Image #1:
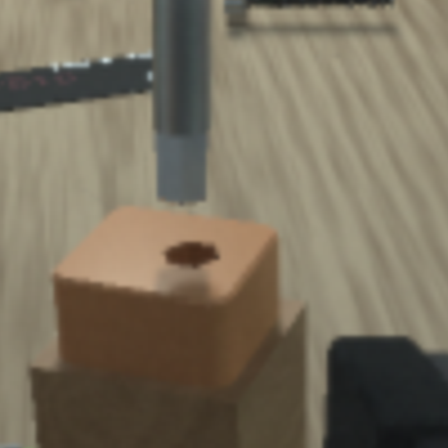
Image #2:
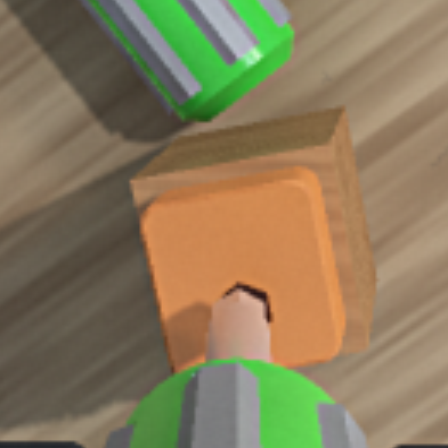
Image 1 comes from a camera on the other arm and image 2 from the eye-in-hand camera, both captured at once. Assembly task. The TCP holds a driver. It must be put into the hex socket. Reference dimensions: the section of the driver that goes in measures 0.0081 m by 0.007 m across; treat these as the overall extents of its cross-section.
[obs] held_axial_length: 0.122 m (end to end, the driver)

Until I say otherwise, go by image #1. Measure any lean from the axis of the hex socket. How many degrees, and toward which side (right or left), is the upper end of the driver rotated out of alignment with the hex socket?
2° to the right
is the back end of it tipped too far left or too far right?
right
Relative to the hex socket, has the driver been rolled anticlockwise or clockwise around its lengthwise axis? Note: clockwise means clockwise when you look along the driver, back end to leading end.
clockwise
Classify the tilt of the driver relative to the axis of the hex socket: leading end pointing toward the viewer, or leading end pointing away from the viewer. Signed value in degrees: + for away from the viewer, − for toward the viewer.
-5
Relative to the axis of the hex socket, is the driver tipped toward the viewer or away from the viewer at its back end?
away
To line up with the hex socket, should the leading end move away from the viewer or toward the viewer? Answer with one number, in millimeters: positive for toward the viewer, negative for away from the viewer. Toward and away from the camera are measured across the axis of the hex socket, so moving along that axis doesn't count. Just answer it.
1
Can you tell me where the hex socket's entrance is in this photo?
(191, 254)
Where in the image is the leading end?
(182, 196)
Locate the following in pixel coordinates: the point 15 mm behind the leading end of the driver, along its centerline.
(182, 91)
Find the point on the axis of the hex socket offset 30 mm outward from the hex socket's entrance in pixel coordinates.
(181, 51)
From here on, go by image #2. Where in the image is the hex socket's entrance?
(244, 310)
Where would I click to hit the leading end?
(238, 316)
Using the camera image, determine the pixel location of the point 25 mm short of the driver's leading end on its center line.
(238, 358)
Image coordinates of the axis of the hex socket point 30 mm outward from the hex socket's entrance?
(220, 362)
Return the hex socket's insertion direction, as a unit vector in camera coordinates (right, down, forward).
[0.09, -0.25, 0.96]
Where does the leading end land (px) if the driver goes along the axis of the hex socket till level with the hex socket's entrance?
(245, 303)
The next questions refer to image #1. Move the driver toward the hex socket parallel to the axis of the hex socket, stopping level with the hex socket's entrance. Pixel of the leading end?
(185, 252)
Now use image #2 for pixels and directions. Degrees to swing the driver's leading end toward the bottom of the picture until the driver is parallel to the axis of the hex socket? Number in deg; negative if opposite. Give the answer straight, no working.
-1
